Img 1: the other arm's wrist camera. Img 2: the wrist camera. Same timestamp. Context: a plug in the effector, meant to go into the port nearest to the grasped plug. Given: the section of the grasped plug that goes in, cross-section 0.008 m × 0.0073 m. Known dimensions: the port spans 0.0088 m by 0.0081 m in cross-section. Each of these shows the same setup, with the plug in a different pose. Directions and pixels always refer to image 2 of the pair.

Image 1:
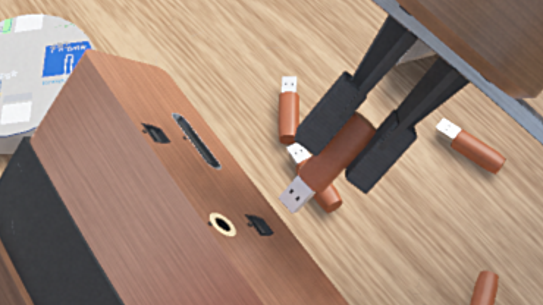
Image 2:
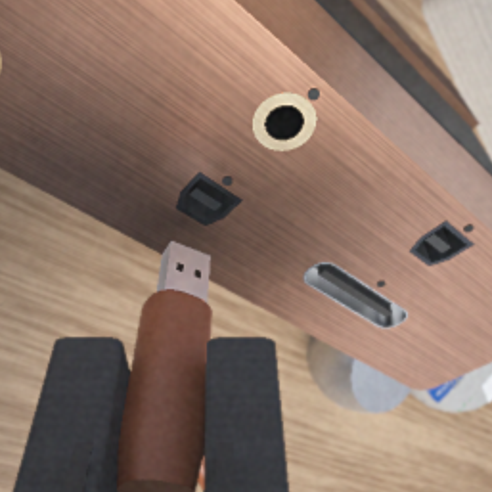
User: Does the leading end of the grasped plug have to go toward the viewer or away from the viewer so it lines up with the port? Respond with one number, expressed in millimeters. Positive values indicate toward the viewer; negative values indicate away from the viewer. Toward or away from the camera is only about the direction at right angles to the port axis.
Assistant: 5
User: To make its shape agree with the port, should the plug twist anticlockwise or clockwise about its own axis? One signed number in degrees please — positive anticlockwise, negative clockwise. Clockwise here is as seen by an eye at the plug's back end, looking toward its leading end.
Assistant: -10
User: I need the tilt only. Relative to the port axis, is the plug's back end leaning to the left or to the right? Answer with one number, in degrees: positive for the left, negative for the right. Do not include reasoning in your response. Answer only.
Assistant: 1
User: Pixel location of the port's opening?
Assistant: (205, 202)

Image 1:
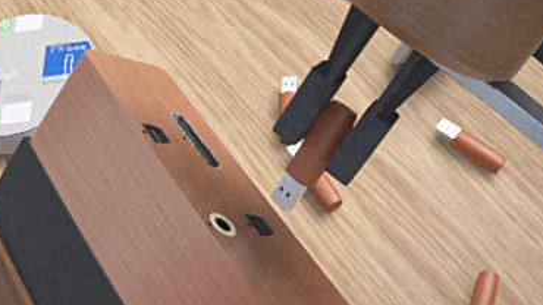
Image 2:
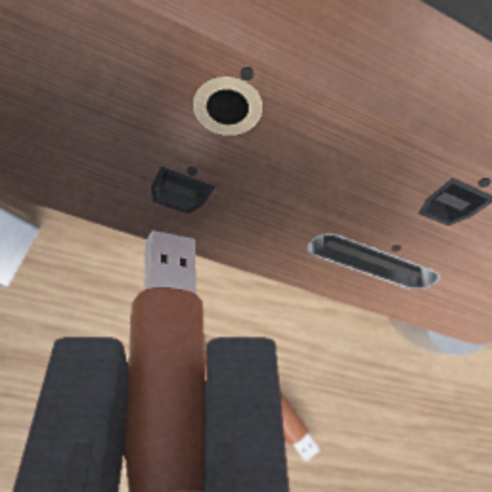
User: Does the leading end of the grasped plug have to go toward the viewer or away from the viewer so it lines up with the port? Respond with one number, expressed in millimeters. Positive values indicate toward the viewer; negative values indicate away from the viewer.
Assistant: 2
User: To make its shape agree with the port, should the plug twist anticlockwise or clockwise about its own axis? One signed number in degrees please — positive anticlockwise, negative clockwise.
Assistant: -1
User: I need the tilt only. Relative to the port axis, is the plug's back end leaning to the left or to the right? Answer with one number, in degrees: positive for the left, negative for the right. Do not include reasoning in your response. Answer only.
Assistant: -8
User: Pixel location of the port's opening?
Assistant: (179, 193)

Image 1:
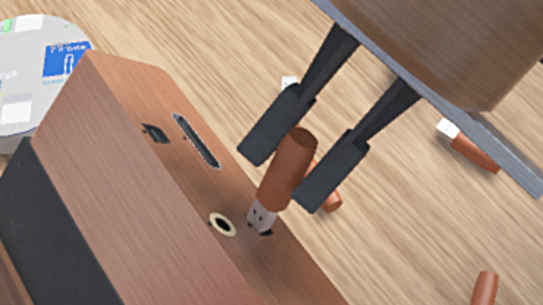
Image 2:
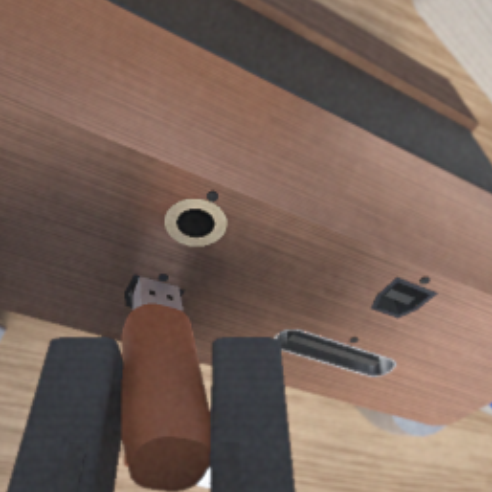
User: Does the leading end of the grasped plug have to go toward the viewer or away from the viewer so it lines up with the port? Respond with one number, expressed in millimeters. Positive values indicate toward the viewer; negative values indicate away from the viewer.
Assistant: -2
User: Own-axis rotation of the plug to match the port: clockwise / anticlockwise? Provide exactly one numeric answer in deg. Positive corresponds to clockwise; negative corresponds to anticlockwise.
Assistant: 2
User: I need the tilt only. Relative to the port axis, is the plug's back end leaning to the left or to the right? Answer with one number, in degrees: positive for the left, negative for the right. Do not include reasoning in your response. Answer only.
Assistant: -6
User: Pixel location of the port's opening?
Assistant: (151, 297)

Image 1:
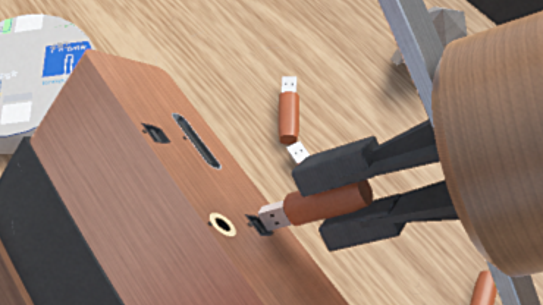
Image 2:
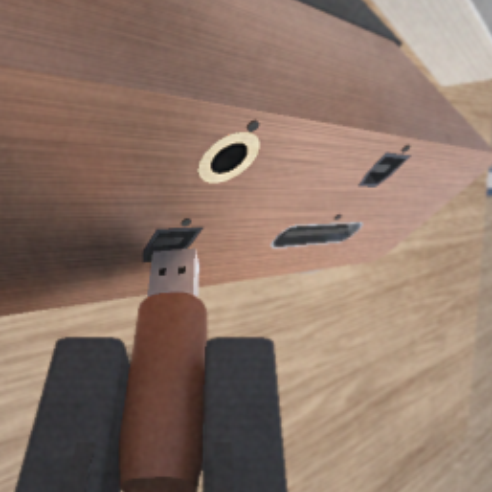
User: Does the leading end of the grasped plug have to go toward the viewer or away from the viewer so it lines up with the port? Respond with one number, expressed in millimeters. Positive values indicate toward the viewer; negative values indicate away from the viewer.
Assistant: 3
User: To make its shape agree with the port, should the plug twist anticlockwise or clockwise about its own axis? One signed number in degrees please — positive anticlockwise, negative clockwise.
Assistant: -36
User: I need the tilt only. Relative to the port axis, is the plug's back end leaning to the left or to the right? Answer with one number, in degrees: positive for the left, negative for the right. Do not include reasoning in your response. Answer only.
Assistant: 22
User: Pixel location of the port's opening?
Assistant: (169, 245)

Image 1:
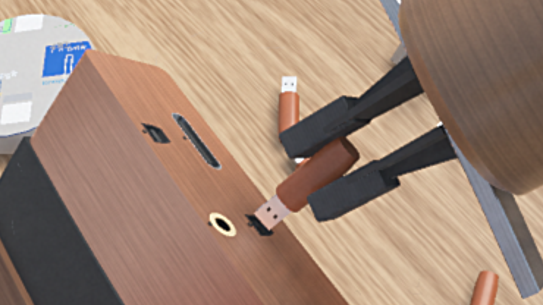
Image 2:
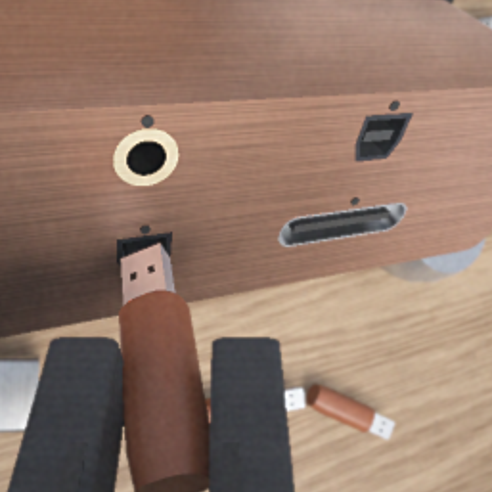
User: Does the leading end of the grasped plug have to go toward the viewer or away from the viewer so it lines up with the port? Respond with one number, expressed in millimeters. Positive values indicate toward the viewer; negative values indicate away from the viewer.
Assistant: -2
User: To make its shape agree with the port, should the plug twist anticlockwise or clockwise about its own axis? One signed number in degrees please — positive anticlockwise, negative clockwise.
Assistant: -28
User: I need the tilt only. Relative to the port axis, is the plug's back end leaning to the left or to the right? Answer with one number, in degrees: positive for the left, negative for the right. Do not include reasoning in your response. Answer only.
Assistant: 9
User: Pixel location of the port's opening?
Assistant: (144, 254)
